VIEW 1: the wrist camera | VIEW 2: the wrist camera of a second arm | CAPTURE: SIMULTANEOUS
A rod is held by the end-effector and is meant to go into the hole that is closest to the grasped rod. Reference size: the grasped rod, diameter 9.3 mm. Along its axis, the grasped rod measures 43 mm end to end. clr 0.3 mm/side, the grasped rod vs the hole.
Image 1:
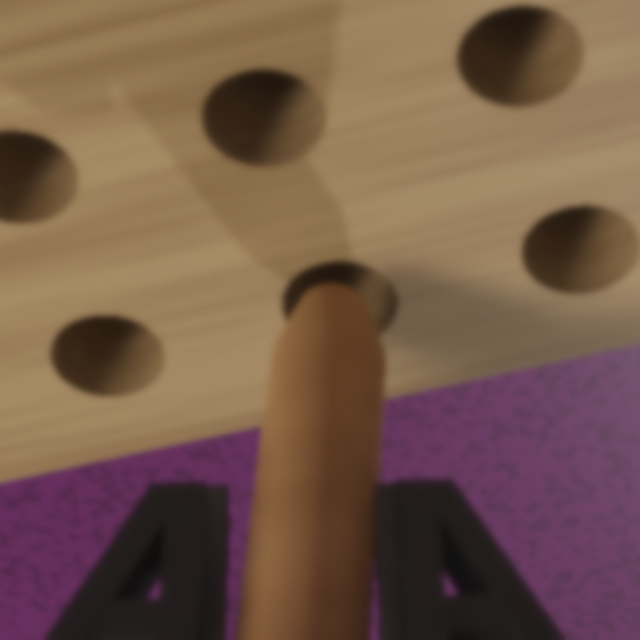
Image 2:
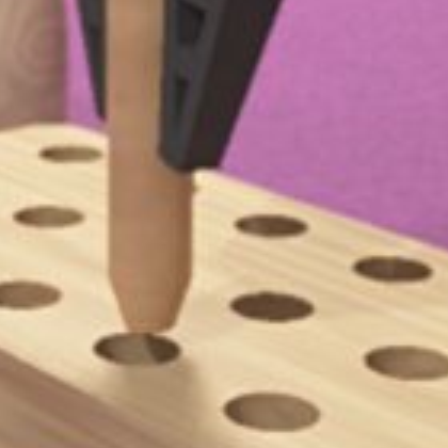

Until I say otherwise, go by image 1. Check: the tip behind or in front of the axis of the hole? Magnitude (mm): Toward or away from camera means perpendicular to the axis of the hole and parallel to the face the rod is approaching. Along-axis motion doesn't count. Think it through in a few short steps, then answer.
Image 1: tip at (333, 309), hole at (339, 304)
Image 2: tip at (149, 325), hole at (136, 348)
Let g be the gap along the axis, d the offset away from image 1's camera, and s the offset to the right in image 1
s ≈ -0.5 mm
In image 1 it looks 0.4 mm out along the axis: 0.7 g + 0.71 d = 0.4
In image 2 it looks 2.7 mm out along the axis: 0.92 g - 0.17 d - 0.35 s = 2.7
Solving: g = 2.4 mm, d = -1.8 mm
Answer: in front, 1.8 mm
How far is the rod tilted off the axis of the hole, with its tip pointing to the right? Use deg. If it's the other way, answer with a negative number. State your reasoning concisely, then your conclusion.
Tip at (333, 309)
30 mm back along its center line: (303, 622)
If it were straight, that would be at (334, 623)
The difference has a component of 30.3 px to the left
At about 14.43 px/mm, that's 30.3 / 14.43 = 2.1 mm
Its rear end leans asin(2.1 / 30) = 4° that way, so its tip points to the right
Answer: +4
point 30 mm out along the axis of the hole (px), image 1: (341, 610)
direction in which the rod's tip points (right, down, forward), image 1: [0.06, -0.50, 0.86]
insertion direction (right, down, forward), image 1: [-0.01, -0.51, 0.86]
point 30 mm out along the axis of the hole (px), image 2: (146, 83)
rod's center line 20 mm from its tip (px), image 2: (151, 148)
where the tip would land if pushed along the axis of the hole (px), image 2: (149, 345)
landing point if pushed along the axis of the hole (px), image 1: (333, 289)
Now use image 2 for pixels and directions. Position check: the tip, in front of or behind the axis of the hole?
behind
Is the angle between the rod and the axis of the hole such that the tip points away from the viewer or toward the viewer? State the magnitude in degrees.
toward, 4°
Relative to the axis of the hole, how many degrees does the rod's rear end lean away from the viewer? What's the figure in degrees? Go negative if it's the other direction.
+4
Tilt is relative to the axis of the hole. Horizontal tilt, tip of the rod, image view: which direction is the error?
Right
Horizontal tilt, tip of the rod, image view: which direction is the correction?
Left
